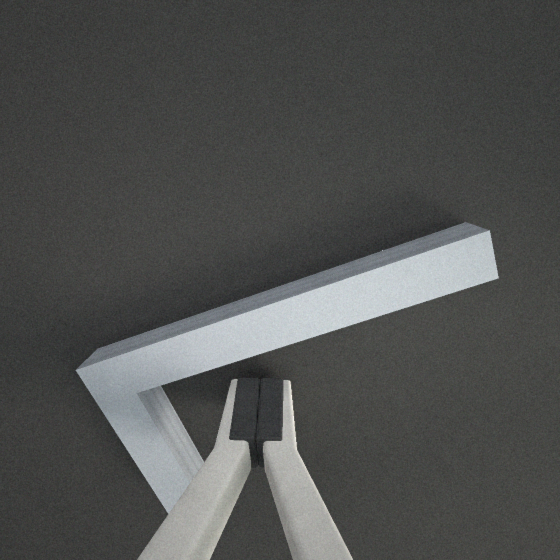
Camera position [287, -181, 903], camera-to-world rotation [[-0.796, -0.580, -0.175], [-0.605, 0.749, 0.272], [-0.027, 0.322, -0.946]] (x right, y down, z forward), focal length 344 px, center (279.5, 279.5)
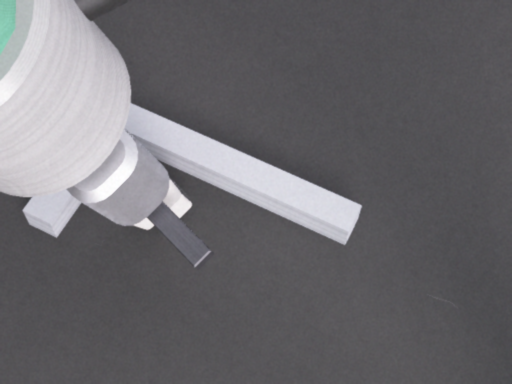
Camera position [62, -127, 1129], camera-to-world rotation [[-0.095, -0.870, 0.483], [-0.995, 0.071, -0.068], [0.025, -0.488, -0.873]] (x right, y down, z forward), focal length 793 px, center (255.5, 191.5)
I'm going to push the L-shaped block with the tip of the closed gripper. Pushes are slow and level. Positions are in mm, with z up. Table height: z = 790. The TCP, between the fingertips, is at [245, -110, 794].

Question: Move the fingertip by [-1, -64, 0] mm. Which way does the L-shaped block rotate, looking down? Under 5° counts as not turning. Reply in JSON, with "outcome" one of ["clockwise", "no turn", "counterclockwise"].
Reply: {"outcome": "counterclockwise"}

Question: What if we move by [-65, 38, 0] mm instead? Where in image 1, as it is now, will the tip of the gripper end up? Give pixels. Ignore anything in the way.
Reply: [329, 526]
